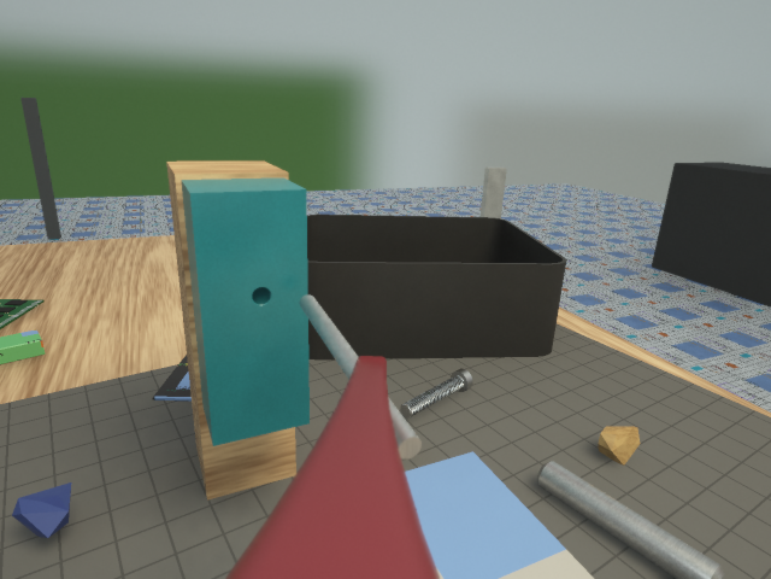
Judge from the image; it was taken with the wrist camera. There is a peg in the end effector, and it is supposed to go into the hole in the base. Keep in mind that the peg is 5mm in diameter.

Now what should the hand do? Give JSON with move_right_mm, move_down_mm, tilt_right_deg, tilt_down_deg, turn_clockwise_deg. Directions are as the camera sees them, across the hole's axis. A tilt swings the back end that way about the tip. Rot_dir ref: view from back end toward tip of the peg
{"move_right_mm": -11.8, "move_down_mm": -0.5, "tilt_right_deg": 2, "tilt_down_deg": -2, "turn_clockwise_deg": 0}

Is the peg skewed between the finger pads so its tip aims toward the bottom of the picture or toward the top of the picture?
up
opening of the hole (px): [261, 296]
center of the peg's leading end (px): [307, 302]
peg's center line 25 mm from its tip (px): [332, 338]
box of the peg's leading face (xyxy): [299, 294, 315, 309]
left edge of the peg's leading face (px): [299, 303]
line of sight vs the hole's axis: 24 deg
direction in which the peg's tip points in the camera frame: [-0.40, -0.36, 0.84]
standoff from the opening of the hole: 10 mm
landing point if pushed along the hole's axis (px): [298, 291]
